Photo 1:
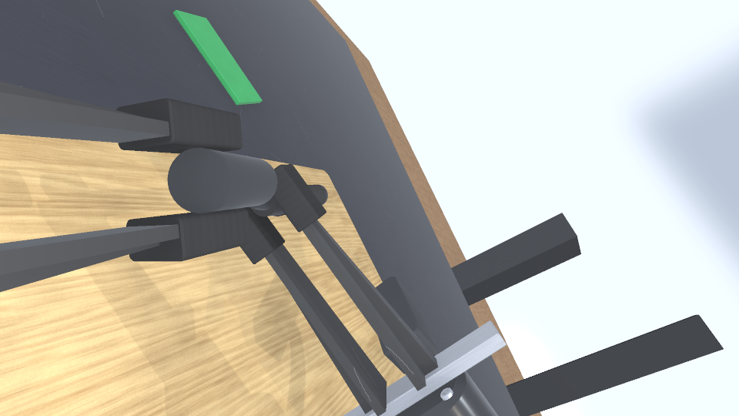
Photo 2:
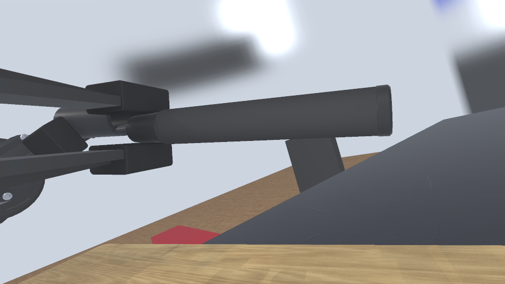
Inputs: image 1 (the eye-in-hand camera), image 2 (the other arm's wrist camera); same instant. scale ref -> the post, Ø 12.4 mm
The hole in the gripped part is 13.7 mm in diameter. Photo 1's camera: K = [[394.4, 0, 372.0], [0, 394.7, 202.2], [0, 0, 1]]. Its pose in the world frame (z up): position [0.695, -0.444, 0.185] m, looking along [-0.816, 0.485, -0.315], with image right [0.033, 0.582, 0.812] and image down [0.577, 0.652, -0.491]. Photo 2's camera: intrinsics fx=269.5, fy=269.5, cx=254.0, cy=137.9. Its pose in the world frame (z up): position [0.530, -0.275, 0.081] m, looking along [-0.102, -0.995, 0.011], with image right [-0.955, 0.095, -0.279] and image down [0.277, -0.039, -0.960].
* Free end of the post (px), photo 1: (253, 204)
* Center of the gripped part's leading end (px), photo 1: (254, 181)
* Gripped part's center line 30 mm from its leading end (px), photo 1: (214, 180)
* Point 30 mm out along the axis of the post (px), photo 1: (214, 209)
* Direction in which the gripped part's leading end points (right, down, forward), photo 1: [0.08, -0.04, 1.00]
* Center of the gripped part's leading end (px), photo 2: (123, 117)
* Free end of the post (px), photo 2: (119, 130)
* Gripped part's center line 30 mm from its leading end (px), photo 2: (81, 121)
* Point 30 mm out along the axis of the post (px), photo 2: (76, 133)
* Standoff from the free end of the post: 4 mm
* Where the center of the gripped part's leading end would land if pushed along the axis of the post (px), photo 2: (129, 116)
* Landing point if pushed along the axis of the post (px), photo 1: (258, 181)
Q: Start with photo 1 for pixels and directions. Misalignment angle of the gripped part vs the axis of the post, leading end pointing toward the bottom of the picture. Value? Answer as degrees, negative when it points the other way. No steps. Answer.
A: 0
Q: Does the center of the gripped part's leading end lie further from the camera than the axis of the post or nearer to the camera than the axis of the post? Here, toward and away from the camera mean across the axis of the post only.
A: Nearer
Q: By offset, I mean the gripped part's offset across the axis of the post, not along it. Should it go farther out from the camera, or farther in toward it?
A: Farther out from the camera, 2 mm.
